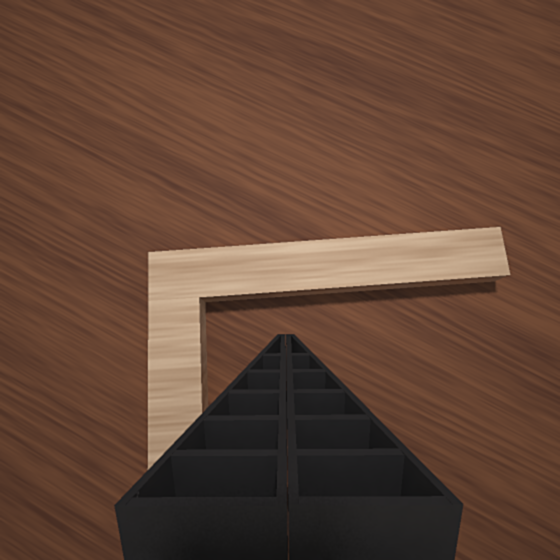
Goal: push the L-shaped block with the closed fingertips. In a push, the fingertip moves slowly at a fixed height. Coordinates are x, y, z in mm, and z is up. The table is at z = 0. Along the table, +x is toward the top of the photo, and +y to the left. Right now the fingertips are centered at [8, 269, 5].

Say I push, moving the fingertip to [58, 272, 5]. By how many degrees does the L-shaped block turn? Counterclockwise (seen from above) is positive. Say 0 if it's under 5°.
0

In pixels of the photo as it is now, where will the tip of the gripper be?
[279, 233]

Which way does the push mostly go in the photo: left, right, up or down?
up

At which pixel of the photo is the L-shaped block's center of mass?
[282, 300]

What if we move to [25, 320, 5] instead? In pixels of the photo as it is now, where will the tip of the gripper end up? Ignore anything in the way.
[160, 311]

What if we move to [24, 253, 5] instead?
[325, 313]
